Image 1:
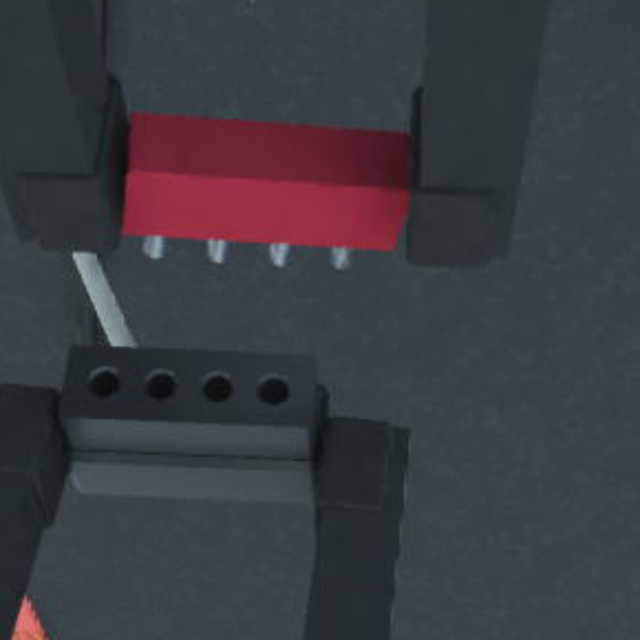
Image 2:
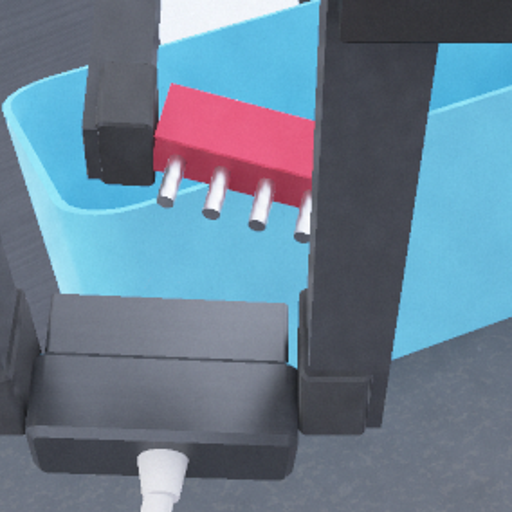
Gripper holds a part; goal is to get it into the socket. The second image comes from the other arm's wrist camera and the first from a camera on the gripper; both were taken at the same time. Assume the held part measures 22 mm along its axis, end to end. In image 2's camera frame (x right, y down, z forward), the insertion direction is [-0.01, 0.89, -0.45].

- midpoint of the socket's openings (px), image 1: (189, 385)
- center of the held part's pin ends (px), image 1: (249, 253)
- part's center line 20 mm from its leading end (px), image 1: (270, 161)
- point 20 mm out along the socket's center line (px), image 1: (173, 312)
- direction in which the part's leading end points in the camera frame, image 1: [-0.18, 0.56, 0.81]
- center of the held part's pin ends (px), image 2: (234, 219)
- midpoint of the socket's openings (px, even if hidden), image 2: (170, 318)
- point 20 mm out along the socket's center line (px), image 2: (176, 213)
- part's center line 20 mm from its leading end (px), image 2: (256, 131)
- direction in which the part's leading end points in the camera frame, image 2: [-0.19, 0.86, -0.47]
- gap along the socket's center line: 24.3 mm
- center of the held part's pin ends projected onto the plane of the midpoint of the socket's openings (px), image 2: (230, 343)
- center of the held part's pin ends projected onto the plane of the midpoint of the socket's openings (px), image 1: (260, 346)

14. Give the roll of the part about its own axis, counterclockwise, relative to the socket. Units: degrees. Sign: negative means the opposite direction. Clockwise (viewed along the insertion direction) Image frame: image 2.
5

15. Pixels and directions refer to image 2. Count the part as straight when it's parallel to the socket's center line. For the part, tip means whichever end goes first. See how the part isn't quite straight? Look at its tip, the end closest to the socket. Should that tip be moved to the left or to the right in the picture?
Right

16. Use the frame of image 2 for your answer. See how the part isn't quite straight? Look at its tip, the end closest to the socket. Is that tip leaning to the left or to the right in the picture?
Left

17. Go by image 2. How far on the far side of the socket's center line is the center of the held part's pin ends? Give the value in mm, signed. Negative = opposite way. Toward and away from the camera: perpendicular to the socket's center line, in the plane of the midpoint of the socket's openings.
6.7

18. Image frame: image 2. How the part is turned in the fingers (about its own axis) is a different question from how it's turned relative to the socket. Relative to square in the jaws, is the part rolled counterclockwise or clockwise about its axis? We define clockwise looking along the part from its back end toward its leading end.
counterclockwise

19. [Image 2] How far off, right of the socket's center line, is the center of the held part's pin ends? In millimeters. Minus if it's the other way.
9.6

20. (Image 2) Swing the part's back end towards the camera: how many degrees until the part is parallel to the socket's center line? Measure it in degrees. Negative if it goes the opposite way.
1

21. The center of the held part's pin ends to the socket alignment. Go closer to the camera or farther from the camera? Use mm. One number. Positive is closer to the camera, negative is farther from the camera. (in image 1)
4.3

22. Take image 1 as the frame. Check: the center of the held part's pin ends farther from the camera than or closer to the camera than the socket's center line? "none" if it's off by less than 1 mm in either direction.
farther
